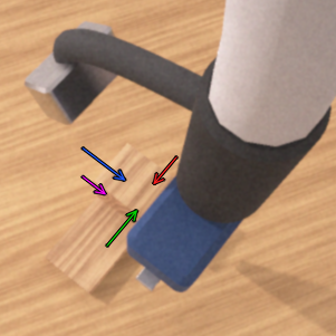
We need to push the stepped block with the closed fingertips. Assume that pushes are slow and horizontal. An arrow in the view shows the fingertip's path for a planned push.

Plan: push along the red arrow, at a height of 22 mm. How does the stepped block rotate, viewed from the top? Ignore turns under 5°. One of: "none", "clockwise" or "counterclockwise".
none
